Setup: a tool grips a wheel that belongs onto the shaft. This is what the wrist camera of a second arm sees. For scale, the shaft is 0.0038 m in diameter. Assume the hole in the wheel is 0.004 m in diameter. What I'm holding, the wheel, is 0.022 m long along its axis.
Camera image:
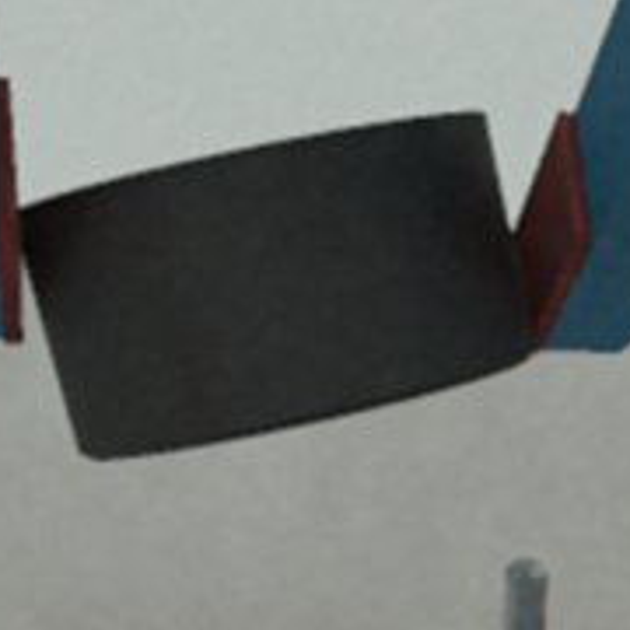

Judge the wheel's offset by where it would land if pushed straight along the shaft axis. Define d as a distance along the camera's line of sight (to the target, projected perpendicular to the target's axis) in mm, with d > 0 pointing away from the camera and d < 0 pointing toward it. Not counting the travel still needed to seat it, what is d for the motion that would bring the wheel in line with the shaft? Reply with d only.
-20

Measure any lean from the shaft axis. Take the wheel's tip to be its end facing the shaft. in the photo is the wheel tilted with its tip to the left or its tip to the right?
right

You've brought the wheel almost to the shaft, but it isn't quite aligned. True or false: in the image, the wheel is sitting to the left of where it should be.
True

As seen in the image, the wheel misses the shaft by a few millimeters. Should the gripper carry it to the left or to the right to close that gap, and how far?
To the right, 19 mm

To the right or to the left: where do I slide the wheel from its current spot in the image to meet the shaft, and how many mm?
To the right, 19 mm

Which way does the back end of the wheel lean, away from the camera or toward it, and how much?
Away from the camera, 10 degrees.
